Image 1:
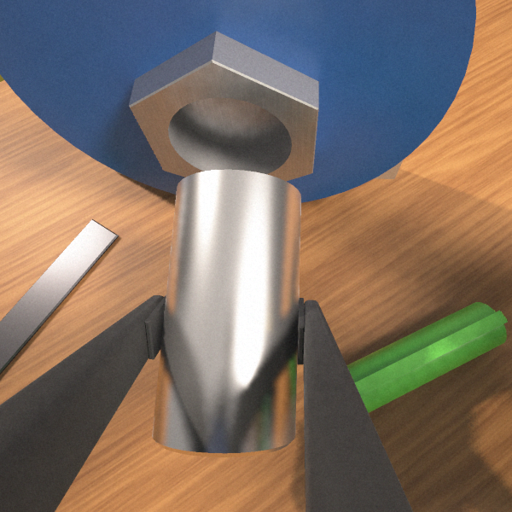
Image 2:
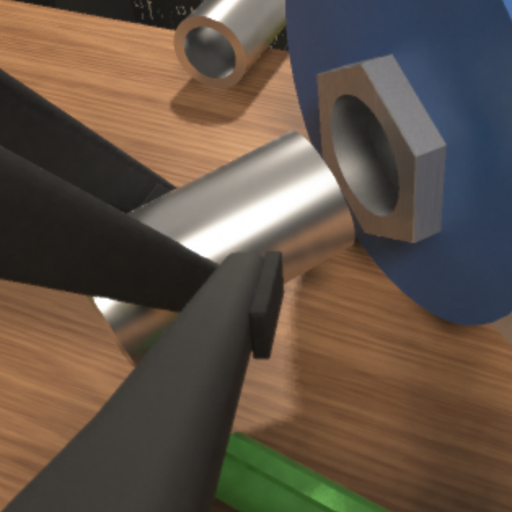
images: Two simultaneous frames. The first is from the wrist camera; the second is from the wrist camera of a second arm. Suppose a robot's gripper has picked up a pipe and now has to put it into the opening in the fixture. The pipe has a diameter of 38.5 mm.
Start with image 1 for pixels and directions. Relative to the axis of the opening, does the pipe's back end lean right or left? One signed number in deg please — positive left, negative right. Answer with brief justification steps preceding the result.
Leading end at (240, 196)
50 mm back along its center line: (229, 361)
If it were straight, that would be at (225, 360)
The difference has a component of 5.4 px right
At about 3.66 px/mm, that's 5.4 / 3.66 = 1.5 mm
Its back end leans asin(1.5 / 50) = 2° that way, so its leading end points left
Answer: -2
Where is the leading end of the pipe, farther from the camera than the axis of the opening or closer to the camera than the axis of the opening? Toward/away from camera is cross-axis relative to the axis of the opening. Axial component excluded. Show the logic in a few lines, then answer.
Image 1: leading end at (240, 196), opening at (231, 144)
Image 2: leading end at (319, 189), opening at (363, 156)
Let g be the gap along the axis, d the offset away from image 1's camera, and s the offset to the right in image 1
s ≈ 4.5 mm
In image 1 it looks 15.3 mm out along the axis: 0.79 g + 0.61 d - 0.01 s = 15.3
In image 2 it looks 4.6 mm across the axis (down is positive): 0.64 d + 0.77 s = 4.6
Solving: g = 18.1 mm, d = 1.8 mm
Answer: farther
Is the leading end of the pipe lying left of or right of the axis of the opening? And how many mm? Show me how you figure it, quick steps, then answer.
Leading end at (240, 196), opening at (231, 144)
Gap along the axis ≈ 18.0 mm
Pushed straight in, it lands at (244, 149)
Its miss has a component of 13.8 px right
Scale that way ≈ 3.08 px/mm
Offset = 13.8 / 3.08 = 4.5 mm
Answer: 4.5 mm right
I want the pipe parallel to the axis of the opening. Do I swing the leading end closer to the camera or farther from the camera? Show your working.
If it were straight, the pipe would be seen about 60° from end-on
It's seen about 69° from end-on
Its back end leans 69 - 60 = 9° farther from the camera, so its leading end points closer to the camera
Answer: farther
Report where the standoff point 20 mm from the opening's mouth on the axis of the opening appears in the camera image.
(225, 197)
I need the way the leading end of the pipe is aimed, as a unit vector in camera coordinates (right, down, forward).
[0.03, -0.98, 0.21]
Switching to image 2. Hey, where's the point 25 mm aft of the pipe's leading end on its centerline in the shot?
(246, 229)
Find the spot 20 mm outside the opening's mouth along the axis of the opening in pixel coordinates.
(306, 177)
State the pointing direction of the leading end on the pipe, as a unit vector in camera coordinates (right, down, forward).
[0.82, -0.48, 0.30]
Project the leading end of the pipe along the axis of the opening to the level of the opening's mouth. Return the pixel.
(370, 170)
